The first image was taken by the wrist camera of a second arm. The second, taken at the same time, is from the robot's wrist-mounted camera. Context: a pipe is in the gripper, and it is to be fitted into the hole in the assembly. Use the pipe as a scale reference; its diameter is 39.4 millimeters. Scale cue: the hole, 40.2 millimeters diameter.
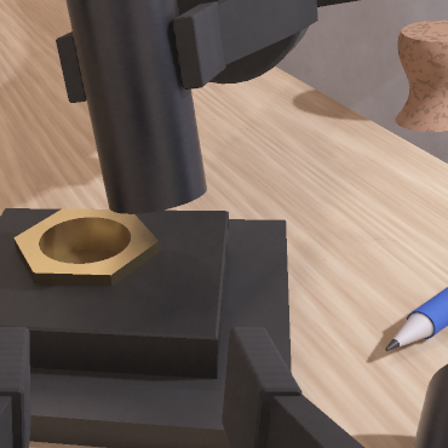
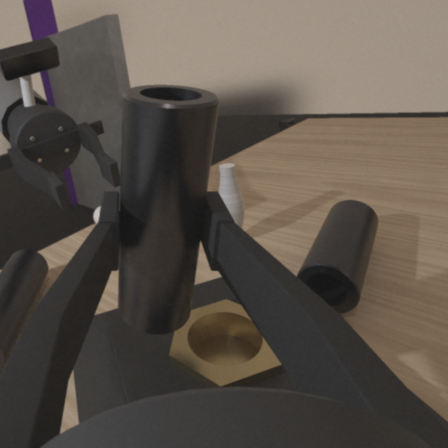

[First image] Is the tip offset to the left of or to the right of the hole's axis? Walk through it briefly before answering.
Tip at (157, 197), hole at (84, 239)
Gap along the axis ≈ 25.7 mm
Pushed straight in, it lands at (159, 252)
Its miss has a component of 73.6 px right
Scale that way ≈ 2.36 px/mm
Offset = 73.6 / 2.36 = 31.2 mm
=> Right
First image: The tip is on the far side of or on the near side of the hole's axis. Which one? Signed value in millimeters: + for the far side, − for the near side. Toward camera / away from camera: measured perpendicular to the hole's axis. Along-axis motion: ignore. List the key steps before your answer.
The first image: tip at (157, 197), hole at (84, 239)
The second image: tip at (154, 304), hole at (223, 336)
Let g be the gap along the axis, d the offset away from the first image's camera, and s the offset to the right in the first image
s ≈ 31.2 mm
In the first image it looks 13.8 mm out along the axis: 0.87 g + 0.49 d - 0.03 s = 13.8
In the second image it looks 16.5 mm out along the axis: 0.74 g - 0.56 d - 0.37 s = 16.5
Solving: g = 25.9 mm, d = -15.9 mm
=> -15.9
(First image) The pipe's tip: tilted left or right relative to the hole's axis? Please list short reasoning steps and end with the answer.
Tip at (157, 197)
50 mm back along its center line: (133, 70)
If it were straight, that would be at (152, 73)
The difference has a component of 17.6 px left
At about 2.73 px/mm, that's 17.6 / 2.73 = 6.4 mm
Its rear end leans asin(6.4 / 50) = 7° that way, so its tip points right
=> Right
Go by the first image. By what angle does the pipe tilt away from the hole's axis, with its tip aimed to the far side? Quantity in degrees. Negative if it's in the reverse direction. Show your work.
If it were straight, the pipe would be seen about 63° from end-on
It's seen about 75° from end-on
Its rear end leans 75 - 63 = 12° to the far side, so its tip points to the near side
=> -12
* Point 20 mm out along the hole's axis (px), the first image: (80, 198)
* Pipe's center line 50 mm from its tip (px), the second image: (160, 226)
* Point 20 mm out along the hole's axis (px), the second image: (220, 305)
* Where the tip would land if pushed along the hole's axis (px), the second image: (161, 343)
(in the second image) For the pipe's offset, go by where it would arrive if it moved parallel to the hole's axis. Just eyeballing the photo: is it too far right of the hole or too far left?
It's too far left.
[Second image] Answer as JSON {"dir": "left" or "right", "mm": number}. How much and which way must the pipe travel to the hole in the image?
{"dir": "right", "mm": 34.8}
